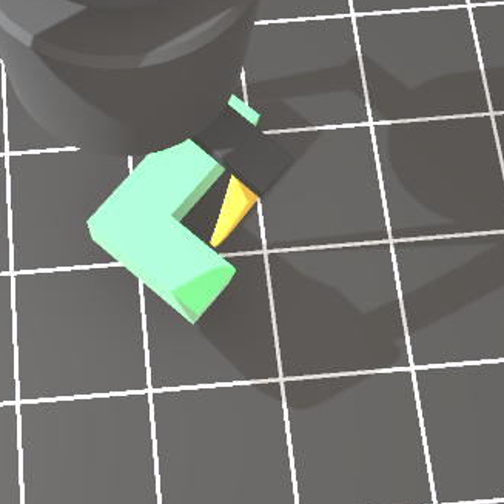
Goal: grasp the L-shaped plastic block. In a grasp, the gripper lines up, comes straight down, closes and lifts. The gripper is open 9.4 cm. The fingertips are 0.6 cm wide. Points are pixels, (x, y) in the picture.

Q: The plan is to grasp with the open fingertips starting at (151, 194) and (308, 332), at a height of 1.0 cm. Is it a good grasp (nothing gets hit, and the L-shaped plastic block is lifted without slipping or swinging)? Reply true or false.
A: false
